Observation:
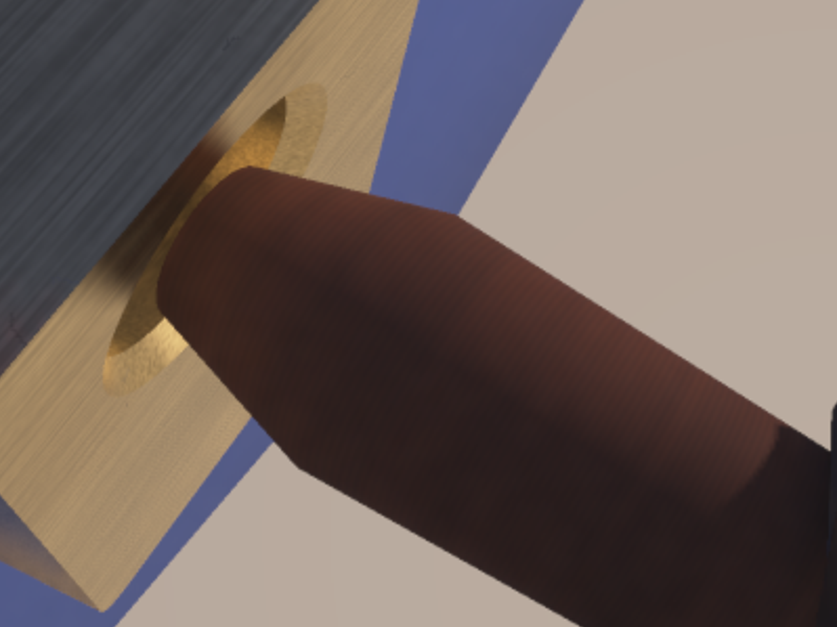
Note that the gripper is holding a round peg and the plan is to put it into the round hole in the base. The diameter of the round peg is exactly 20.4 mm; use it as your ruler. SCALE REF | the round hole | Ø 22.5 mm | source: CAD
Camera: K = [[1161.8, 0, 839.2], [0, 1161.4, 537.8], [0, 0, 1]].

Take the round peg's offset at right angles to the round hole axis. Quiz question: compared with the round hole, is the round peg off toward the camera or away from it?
Toward it
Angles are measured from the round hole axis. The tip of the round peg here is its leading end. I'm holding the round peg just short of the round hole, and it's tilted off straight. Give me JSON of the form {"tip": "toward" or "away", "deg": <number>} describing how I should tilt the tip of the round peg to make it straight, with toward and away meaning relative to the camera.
{"tip": "toward", "deg": 7}
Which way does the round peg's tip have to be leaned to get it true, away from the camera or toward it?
Toward
